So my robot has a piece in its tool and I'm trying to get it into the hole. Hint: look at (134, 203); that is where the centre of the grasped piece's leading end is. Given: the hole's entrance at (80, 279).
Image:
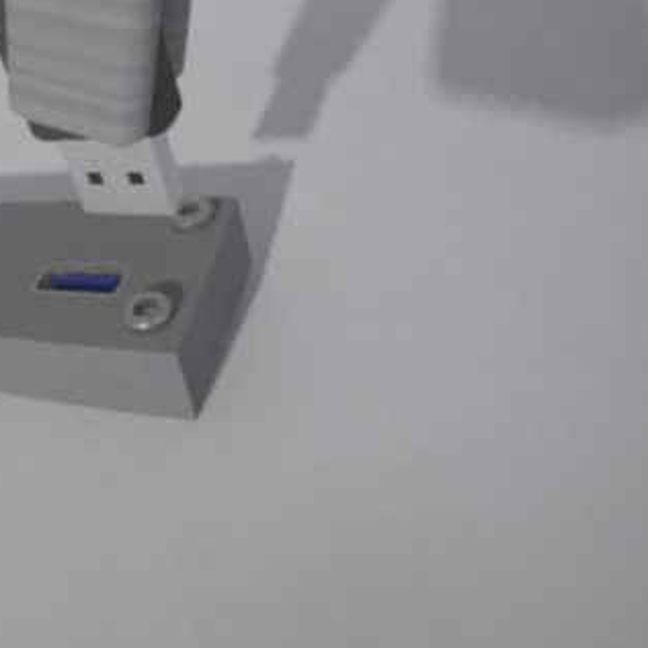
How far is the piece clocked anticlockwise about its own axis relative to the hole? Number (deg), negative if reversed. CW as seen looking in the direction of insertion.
-1
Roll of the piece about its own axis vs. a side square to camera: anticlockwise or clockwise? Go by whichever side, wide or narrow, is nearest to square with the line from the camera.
clockwise
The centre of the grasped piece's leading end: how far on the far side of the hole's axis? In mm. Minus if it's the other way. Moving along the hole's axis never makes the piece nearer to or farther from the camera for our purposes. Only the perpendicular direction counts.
-6.5
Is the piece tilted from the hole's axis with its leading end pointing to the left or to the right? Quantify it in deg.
0°
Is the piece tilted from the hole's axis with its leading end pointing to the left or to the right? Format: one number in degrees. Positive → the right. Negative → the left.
0
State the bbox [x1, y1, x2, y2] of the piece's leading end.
[84, 192, 184, 216]
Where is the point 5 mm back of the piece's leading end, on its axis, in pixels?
(123, 171)
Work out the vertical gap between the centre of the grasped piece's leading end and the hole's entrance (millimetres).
12.8 mm
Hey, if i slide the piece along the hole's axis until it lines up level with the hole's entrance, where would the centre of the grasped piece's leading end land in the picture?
(159, 280)
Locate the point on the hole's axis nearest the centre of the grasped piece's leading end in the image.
(50, 206)
